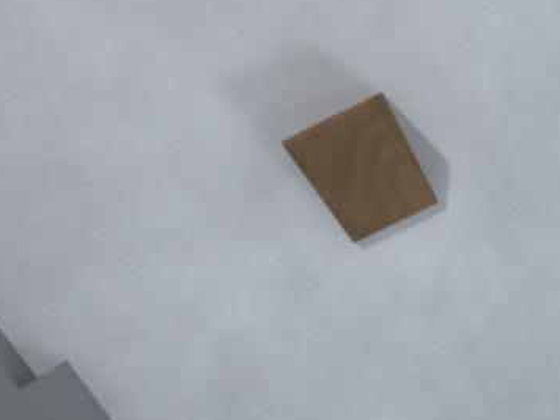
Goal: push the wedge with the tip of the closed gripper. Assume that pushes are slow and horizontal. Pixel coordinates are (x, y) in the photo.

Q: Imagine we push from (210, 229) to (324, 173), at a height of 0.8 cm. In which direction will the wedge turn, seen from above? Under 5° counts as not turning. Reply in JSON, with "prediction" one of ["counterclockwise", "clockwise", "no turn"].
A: {"prediction": "no turn"}
